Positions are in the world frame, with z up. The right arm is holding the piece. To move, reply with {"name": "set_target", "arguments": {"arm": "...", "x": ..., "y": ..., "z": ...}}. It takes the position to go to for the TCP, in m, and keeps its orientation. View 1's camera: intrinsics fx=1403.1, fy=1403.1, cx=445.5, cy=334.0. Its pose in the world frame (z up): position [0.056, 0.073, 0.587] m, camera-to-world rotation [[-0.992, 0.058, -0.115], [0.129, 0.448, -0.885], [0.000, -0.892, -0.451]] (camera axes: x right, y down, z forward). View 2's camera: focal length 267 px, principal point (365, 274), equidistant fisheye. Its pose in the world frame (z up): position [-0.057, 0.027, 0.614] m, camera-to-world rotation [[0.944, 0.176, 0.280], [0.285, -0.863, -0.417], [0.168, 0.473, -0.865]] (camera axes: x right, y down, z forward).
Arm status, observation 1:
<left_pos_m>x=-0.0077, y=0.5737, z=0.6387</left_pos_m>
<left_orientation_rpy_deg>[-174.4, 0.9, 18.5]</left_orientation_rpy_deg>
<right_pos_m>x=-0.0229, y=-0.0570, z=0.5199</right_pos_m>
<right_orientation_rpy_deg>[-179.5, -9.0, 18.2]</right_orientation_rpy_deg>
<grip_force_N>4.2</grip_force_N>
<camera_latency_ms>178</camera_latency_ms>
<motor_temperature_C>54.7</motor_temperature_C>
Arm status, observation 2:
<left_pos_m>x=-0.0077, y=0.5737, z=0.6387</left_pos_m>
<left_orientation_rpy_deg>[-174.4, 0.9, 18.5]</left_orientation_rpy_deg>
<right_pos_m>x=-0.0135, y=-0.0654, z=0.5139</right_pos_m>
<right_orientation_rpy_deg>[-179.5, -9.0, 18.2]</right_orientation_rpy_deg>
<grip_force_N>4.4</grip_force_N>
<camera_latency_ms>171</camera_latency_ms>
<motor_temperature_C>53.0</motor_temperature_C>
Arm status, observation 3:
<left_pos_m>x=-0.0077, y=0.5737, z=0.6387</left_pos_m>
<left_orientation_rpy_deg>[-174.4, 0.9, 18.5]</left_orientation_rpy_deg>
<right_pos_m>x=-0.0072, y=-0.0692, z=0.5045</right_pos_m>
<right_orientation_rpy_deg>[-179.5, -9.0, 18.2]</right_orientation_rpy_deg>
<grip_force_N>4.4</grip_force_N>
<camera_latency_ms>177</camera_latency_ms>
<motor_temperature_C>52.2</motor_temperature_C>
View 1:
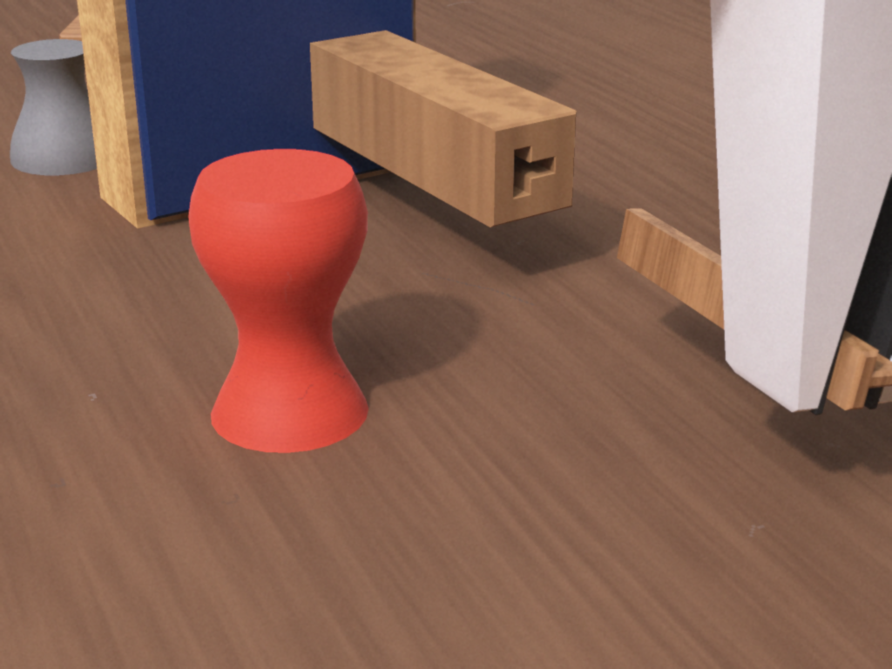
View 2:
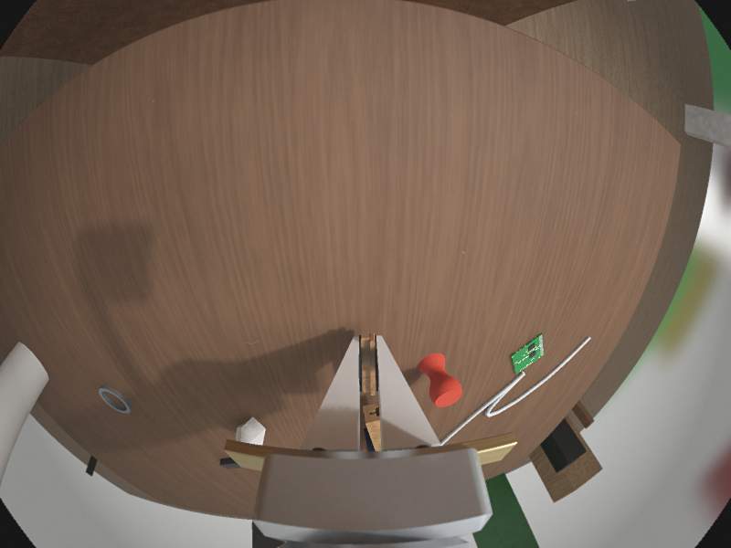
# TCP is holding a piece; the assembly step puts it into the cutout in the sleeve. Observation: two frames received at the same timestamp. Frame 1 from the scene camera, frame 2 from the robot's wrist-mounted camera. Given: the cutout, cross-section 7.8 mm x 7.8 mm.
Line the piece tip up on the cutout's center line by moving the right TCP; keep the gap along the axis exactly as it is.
{"name": "set_target", "arguments": {"arm": "right", "x": -0.0072, "y": -0.0692, "z": 0.5060}}
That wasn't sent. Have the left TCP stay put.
{"name": "set_target", "arguments": {"arm": "left", "x": -0.0077, "y": 0.5737, "z": 0.6387}}
